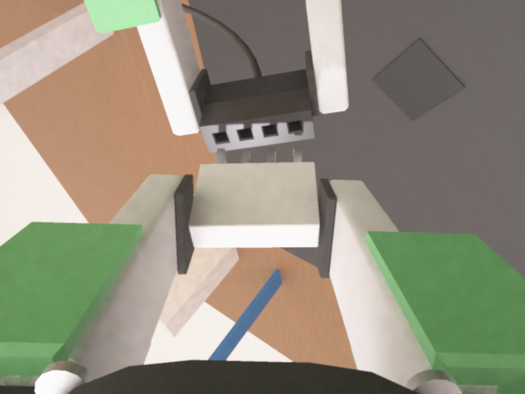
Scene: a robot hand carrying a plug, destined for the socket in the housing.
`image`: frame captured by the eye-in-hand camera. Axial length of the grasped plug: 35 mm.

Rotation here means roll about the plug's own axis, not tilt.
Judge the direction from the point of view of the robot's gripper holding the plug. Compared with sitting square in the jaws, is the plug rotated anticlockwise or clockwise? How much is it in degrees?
5° anticlockwise
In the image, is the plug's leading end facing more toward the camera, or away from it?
away
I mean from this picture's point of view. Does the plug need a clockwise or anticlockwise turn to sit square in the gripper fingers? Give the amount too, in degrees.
5° clockwise
